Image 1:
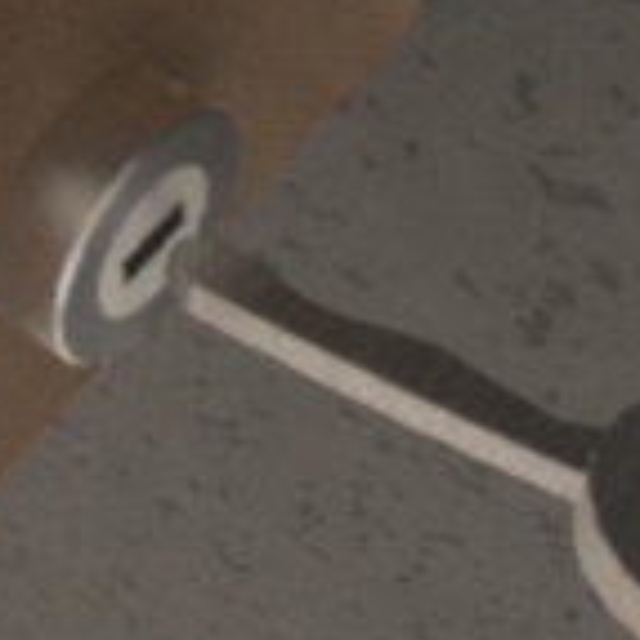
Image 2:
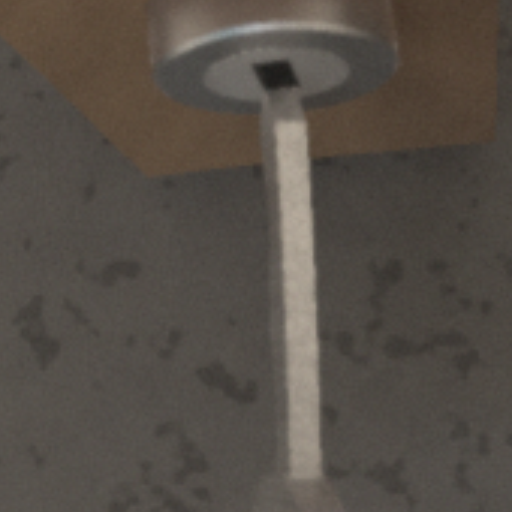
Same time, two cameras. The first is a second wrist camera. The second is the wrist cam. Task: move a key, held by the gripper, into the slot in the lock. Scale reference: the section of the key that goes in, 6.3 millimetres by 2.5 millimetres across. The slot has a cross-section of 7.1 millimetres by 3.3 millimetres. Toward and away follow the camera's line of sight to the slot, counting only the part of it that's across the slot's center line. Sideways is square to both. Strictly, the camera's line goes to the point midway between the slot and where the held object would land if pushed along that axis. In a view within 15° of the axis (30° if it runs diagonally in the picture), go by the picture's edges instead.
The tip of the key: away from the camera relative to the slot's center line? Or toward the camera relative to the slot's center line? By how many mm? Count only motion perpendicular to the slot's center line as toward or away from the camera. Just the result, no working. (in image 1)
0 mm
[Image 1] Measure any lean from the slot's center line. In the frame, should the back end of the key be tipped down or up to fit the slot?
down
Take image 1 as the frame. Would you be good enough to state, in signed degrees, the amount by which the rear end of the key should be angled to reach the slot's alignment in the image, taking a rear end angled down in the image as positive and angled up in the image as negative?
+5°
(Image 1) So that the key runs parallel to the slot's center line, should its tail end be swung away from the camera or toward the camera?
toward
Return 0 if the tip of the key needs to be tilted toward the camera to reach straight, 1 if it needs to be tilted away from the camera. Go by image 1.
1
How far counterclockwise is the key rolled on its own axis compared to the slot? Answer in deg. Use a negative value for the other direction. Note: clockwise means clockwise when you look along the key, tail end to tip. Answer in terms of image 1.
-22
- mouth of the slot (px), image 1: (153, 242)
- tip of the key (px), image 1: (173, 255)
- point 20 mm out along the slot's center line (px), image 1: (395, 393)
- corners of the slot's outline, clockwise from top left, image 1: (183, 196), (185, 222), (124, 288), (120, 262)
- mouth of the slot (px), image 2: (276, 75)
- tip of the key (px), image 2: (279, 94)
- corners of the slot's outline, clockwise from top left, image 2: (249, 63), (289, 58), (301, 87), (264, 91)
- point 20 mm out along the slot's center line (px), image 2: (297, 307)
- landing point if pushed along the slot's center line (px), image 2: (277, 75)
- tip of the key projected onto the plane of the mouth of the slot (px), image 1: (153, 242)
